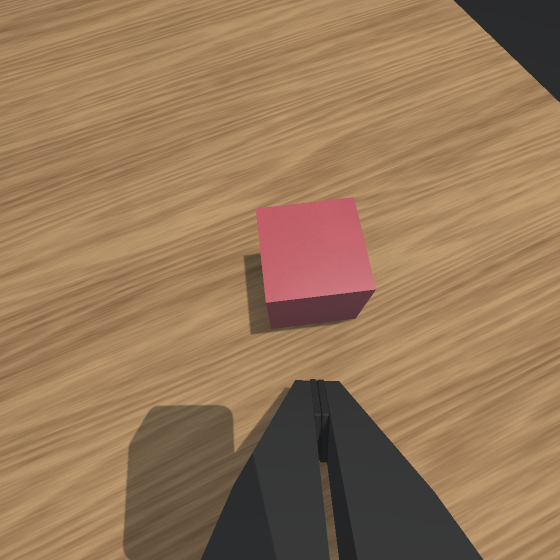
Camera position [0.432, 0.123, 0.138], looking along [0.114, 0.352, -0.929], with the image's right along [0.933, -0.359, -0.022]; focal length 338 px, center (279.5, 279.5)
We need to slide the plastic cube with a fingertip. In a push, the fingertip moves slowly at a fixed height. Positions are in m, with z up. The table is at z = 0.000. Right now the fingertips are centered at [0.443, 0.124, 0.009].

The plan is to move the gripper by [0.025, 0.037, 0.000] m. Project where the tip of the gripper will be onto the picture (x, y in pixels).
[337, 285]

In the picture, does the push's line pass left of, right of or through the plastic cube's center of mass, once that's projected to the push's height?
Right of it

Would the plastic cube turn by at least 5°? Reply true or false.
true

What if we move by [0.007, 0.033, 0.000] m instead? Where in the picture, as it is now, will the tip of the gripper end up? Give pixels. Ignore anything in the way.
[297, 310]
